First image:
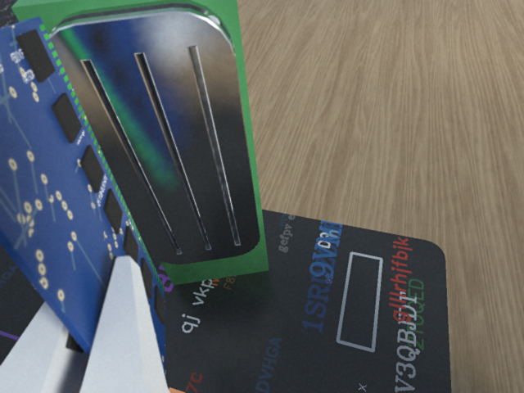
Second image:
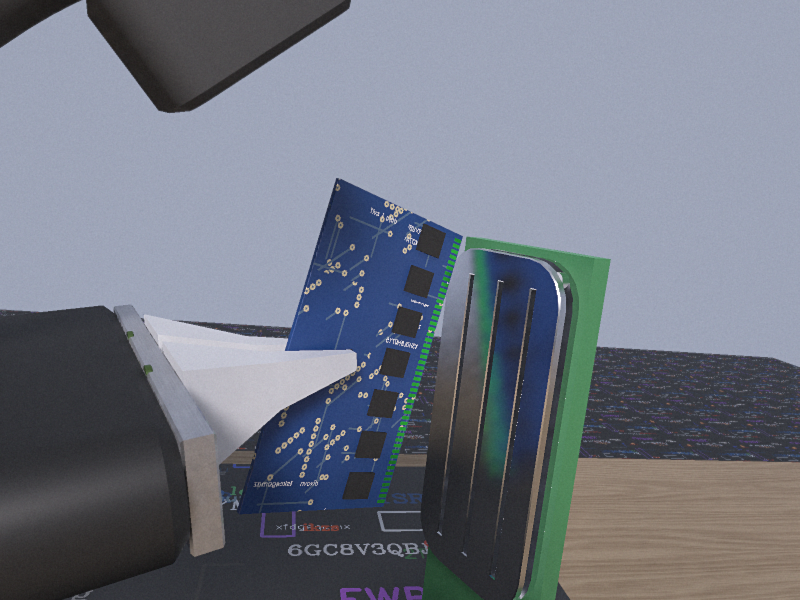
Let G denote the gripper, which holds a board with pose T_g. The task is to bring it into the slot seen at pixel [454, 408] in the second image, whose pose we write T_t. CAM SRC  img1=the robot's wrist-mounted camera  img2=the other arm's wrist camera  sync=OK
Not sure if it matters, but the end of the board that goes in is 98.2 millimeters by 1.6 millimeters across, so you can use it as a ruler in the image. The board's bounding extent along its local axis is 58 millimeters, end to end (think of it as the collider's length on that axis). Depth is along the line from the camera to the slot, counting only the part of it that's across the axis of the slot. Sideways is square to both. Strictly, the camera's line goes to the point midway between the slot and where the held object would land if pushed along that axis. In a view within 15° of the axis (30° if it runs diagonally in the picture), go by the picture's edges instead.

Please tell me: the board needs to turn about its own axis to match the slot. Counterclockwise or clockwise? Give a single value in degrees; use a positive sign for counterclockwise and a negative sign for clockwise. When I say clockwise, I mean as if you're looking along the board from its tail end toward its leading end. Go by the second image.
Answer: -1
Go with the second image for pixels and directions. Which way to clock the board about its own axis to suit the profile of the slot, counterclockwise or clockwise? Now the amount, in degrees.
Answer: 1° clockwise
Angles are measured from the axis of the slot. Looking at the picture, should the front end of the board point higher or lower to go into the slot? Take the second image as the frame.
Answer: higher
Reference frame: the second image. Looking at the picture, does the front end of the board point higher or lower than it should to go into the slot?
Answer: lower
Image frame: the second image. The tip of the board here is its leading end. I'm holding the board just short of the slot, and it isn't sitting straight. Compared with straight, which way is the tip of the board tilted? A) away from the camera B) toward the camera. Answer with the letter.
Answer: A
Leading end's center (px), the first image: [115, 187]
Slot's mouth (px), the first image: [145, 185]
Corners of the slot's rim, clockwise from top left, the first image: [86, 69], [93, 68], [180, 251], [176, 251]
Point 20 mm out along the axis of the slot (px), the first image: [140, 226]
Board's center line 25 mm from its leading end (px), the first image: [105, 235]
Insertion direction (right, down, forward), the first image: [-0.13, -0.75, 0.65]
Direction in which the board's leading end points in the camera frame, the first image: [-0.25, -0.53, 0.81]
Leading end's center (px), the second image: [422, 370]
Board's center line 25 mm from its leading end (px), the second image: [370, 360]
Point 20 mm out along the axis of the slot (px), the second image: [410, 415]
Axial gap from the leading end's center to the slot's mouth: 14.3 mm
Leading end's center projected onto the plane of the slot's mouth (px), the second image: [453, 367]
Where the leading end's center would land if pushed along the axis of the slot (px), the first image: [122, 157]
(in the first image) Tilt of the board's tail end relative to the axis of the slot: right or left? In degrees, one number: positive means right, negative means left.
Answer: 1
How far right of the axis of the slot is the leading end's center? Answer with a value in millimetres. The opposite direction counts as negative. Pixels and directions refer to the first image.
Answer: -9.5
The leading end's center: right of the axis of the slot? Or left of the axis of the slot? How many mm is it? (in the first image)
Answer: 9.5 mm left
